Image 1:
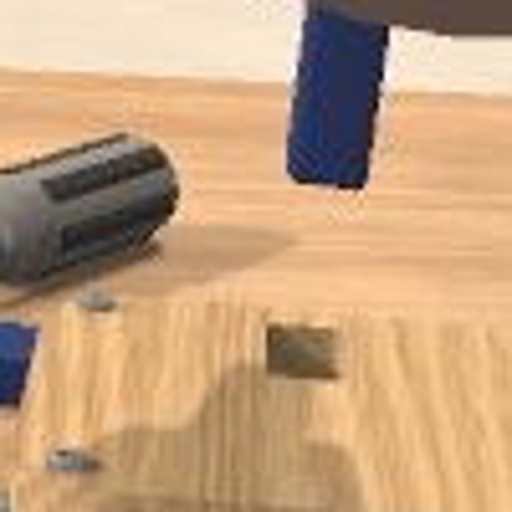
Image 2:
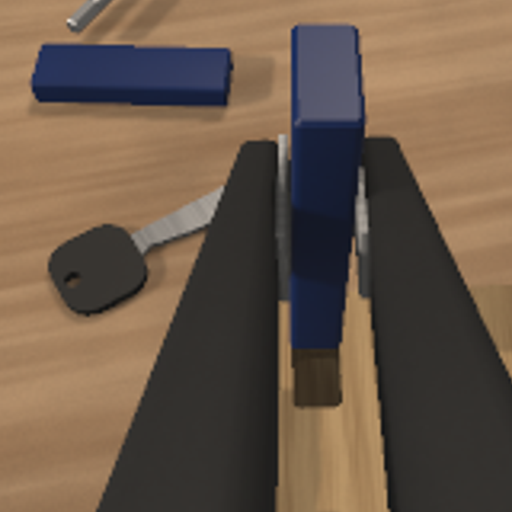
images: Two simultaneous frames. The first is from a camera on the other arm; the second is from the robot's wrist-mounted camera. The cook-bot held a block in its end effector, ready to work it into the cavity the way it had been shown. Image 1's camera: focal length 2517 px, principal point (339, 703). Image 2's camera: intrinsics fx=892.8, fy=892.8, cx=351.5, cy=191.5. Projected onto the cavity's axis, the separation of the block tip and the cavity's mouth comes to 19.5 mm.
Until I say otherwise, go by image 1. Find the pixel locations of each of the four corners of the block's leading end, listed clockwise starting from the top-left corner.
(291, 150), (354, 159), (360, 191), (293, 182)
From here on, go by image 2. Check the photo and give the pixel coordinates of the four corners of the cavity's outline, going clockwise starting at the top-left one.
(291, 319), (339, 317), (343, 407), (292, 409)
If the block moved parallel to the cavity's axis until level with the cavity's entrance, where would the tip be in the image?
(316, 353)
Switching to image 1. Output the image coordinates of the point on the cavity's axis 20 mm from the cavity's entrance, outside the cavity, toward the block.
(325, 170)
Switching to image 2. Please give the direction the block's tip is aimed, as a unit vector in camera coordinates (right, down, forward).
[-0.06, 0.60, 0.80]
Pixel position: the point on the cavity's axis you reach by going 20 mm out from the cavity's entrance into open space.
(314, 313)
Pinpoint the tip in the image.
(314, 305)
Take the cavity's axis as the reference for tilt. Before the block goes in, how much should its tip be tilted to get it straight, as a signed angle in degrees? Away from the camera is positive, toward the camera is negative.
+3°
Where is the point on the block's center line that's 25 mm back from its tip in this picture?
(319, 218)
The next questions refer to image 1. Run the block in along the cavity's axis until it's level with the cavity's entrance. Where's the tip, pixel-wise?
(307, 346)
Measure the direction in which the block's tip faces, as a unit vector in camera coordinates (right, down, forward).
[-0.14, 0.90, 0.40]
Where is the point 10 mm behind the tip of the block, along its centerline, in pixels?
(338, 75)
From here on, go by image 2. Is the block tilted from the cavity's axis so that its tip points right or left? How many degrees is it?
3 deg left
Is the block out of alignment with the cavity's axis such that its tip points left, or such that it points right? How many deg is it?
3 deg left
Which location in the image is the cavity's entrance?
(316, 362)
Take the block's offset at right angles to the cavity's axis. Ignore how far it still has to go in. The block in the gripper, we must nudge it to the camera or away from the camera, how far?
To the camera, 1.7 mm.
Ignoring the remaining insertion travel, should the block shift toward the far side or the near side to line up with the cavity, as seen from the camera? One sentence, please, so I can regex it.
It should shift toward the near side.
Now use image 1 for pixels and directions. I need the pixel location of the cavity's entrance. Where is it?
(307, 352)
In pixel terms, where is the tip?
(324, 170)
